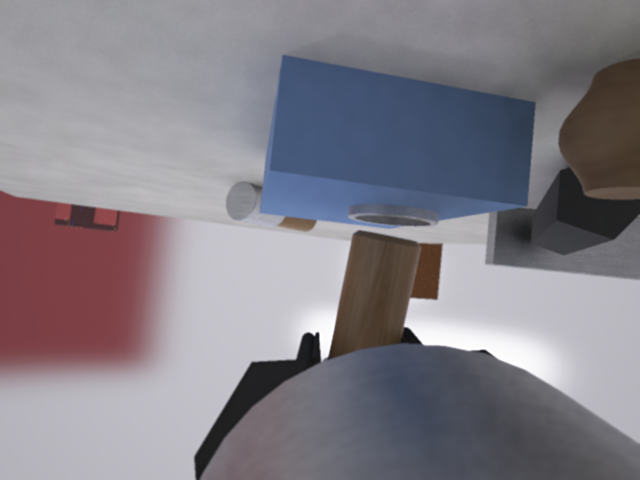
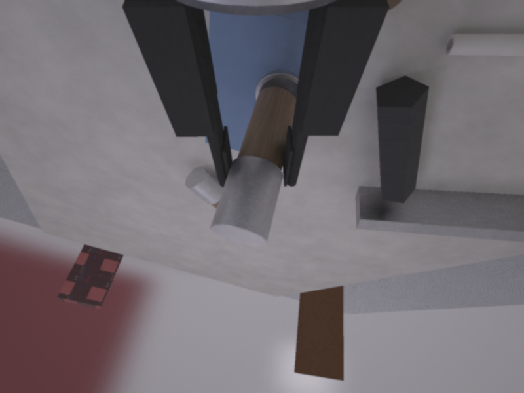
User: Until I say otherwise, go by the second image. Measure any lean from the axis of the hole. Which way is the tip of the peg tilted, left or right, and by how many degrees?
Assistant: Right, 5 degrees

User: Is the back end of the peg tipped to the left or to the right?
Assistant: left

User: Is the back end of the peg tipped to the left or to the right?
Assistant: left

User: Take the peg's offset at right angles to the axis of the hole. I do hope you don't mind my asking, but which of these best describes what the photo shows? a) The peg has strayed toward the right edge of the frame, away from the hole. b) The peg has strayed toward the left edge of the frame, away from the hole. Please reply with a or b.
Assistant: b

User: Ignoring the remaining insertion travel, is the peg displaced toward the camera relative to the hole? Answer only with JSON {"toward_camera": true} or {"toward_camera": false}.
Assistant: {"toward_camera": true}

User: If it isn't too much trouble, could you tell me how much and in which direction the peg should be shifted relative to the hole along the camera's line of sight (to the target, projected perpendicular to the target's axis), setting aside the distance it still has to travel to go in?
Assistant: 1.6 mm away from the camera

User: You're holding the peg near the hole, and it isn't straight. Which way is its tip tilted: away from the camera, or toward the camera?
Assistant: toward

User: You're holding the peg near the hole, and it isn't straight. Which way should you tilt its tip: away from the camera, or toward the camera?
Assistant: away

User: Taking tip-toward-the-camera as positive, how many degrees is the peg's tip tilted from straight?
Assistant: 7 degrees
